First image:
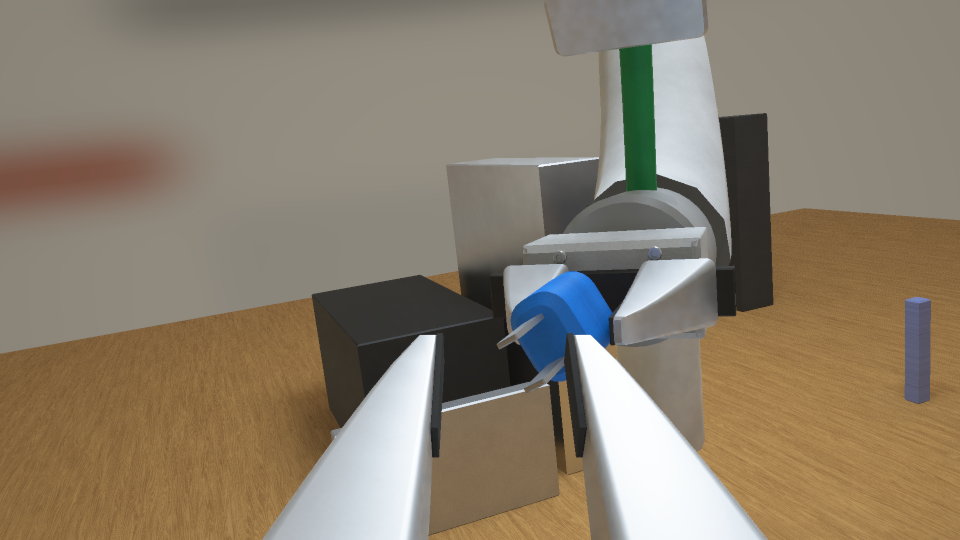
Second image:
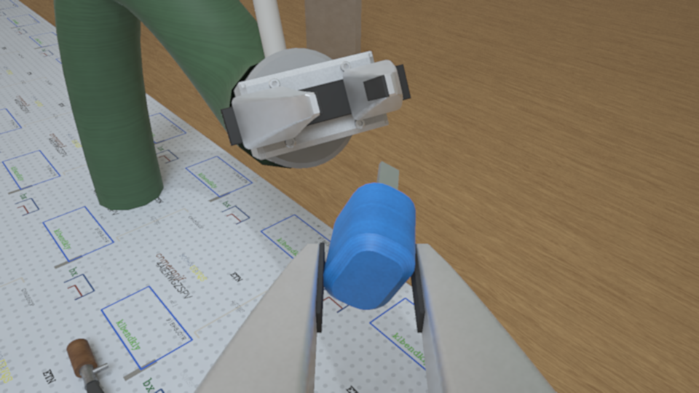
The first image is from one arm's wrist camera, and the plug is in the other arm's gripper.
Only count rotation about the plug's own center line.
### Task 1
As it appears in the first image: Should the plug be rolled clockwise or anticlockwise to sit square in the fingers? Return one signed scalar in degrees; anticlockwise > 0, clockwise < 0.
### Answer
-28

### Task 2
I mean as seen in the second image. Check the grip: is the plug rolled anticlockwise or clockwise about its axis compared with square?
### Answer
Clockwise

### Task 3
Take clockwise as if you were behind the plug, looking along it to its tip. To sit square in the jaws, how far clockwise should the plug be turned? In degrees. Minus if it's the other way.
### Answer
-28

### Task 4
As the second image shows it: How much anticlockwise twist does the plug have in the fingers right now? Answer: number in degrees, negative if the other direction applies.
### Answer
-28
